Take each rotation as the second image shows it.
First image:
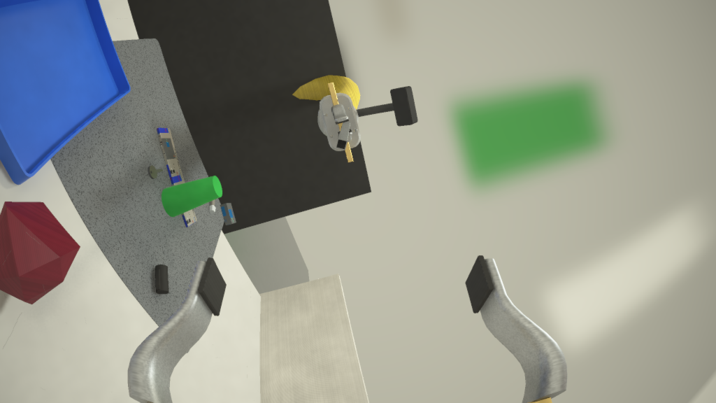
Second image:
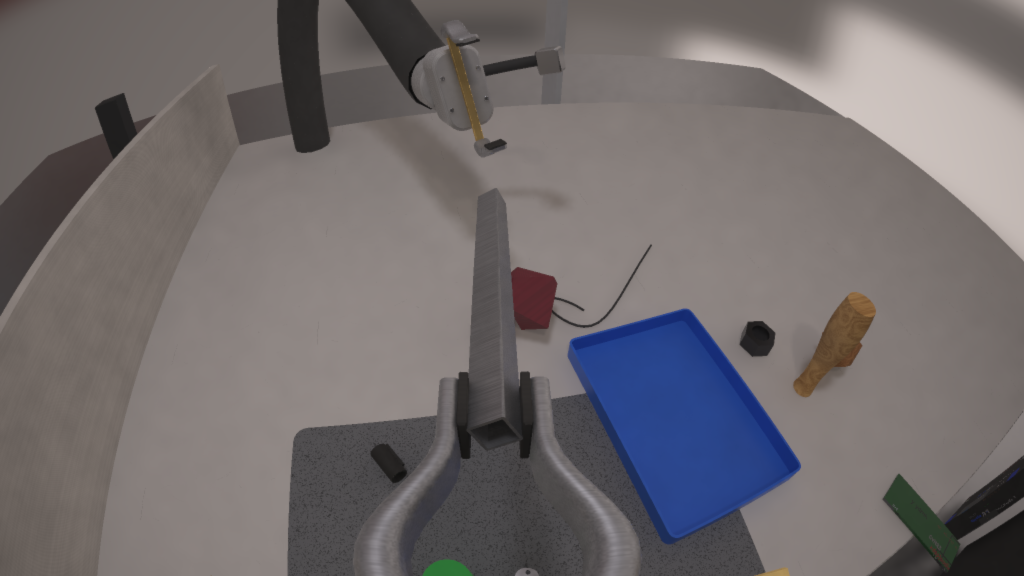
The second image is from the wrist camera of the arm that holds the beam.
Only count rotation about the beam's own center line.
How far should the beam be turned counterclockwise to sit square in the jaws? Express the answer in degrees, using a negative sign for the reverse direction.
-28
